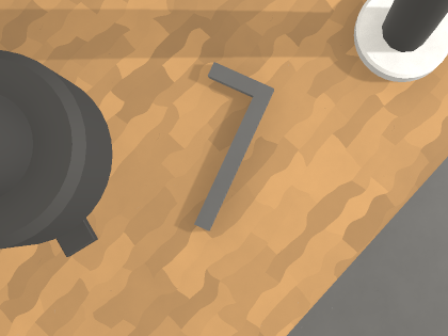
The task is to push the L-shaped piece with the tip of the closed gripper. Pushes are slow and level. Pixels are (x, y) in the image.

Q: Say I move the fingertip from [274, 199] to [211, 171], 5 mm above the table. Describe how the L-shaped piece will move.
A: It slides, and turns clockwise by about 20° (seen from above).
